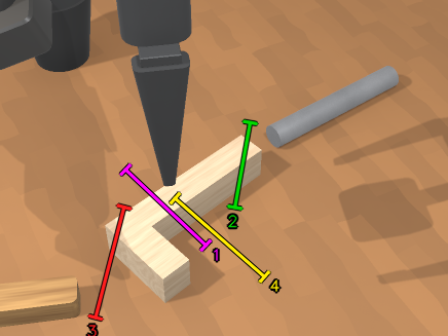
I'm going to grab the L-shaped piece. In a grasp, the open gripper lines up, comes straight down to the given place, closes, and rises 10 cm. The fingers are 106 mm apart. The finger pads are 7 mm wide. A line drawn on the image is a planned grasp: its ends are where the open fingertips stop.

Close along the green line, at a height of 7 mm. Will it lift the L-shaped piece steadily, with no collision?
No
